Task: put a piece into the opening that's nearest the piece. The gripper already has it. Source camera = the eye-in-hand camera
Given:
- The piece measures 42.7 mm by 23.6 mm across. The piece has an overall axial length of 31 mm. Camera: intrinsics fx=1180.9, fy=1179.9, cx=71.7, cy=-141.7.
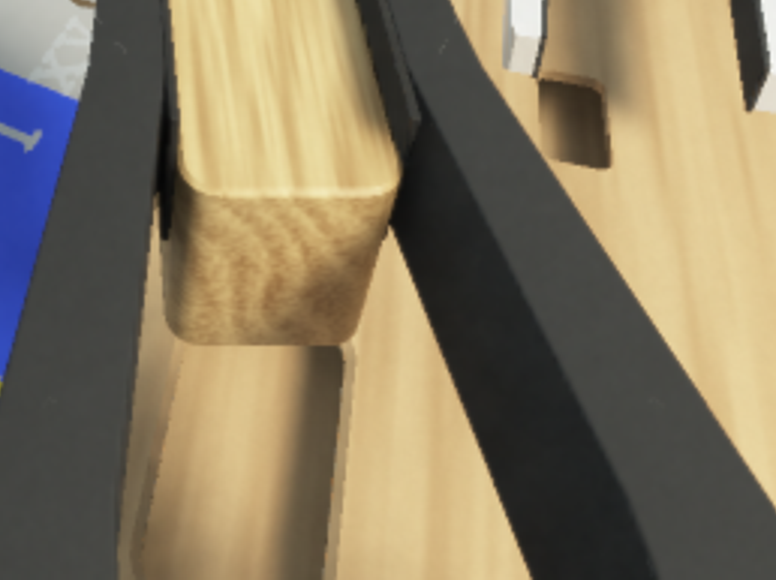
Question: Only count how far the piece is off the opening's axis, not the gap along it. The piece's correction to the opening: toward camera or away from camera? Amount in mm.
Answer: Toward camera, 12.6 mm.

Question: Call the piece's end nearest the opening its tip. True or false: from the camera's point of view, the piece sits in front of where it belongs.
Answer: False

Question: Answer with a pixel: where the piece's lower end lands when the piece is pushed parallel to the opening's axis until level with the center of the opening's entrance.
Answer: [223, 358]

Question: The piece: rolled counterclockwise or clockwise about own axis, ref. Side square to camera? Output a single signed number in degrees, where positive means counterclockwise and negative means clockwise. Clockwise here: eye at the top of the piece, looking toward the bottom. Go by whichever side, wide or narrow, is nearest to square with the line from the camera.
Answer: 14

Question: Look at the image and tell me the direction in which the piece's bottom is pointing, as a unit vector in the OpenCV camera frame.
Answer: [0.00, 0.78, 0.62]

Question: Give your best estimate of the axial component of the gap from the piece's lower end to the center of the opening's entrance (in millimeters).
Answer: 41.7 mm

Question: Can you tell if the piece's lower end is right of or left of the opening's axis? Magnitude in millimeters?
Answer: left, 5.7 mm

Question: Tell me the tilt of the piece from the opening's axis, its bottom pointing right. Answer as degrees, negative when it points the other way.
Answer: -1

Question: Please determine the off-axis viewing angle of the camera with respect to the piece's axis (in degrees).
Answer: 36°

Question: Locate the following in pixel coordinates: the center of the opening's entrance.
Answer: [249, 447]

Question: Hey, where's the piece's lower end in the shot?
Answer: [244, 196]

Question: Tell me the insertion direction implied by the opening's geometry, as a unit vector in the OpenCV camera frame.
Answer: [0.01, 0.78, 0.63]

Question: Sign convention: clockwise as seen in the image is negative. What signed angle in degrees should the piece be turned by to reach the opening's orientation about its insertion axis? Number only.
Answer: -15

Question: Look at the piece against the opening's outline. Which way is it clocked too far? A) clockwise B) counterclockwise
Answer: B
